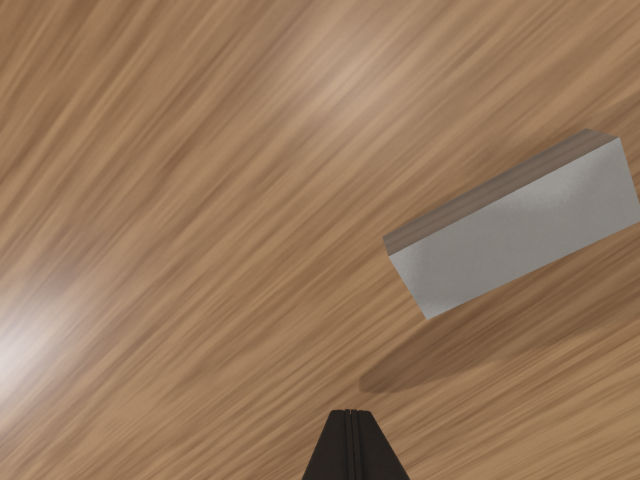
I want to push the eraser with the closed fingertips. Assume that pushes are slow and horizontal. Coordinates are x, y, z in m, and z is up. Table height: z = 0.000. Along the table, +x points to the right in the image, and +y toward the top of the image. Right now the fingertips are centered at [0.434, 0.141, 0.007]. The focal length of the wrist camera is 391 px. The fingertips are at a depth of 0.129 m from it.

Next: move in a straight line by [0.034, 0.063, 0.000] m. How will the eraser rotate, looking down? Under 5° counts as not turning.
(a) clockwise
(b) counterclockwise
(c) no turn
a

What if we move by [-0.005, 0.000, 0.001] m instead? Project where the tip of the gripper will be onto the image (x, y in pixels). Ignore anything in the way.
[335, 419]
